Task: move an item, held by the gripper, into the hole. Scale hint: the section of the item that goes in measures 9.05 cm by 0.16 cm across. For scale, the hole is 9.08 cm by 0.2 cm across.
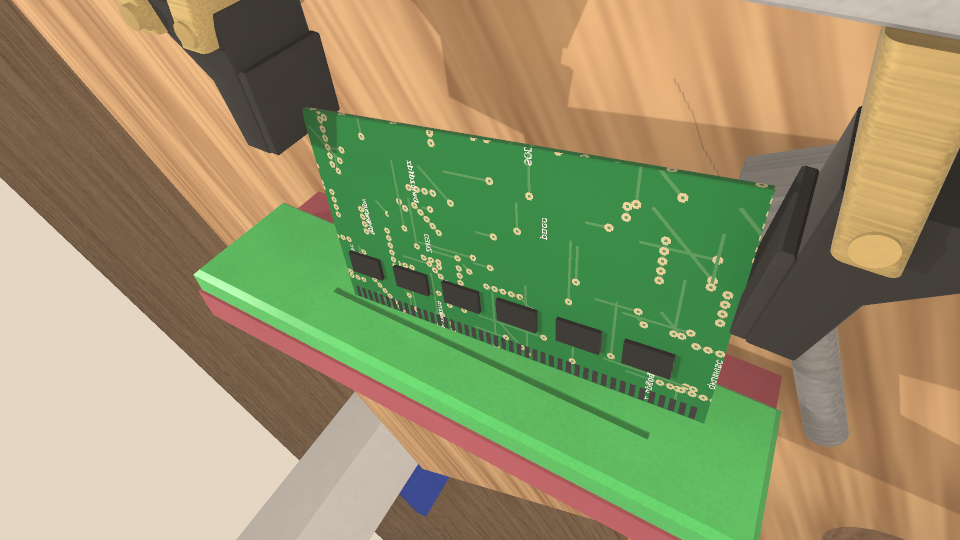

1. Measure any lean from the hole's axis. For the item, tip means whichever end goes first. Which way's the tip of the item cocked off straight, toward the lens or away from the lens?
Toward
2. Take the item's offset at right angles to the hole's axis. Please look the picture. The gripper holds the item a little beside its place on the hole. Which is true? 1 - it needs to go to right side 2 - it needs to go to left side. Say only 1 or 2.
2
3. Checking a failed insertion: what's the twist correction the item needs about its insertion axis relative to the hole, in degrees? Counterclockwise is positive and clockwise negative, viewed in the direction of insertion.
2°
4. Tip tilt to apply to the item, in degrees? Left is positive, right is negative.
+5°
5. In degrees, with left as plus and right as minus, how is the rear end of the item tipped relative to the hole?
+5°
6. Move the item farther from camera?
Yes
